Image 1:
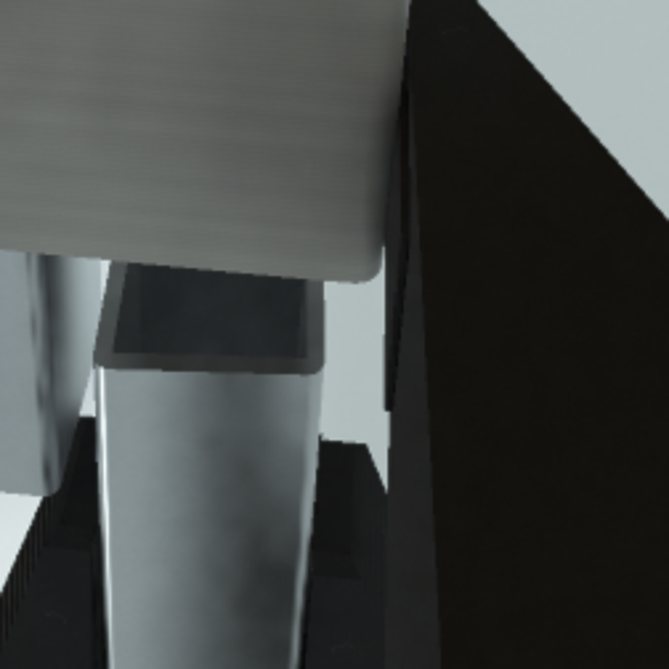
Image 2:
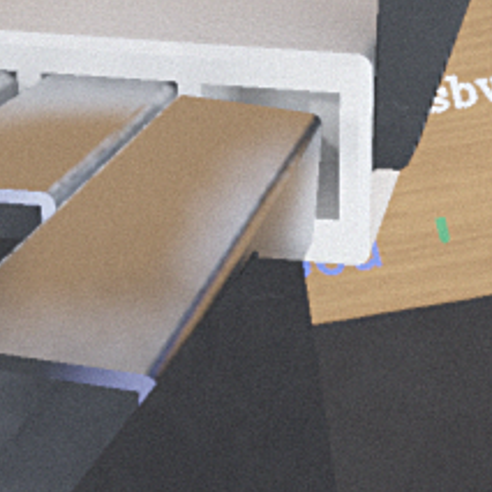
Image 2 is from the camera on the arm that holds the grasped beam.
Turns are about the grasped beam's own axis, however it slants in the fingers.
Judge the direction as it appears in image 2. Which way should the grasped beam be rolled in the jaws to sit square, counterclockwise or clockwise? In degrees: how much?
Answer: 4° counterclockwise
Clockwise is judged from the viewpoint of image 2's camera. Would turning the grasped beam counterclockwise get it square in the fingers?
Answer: yes
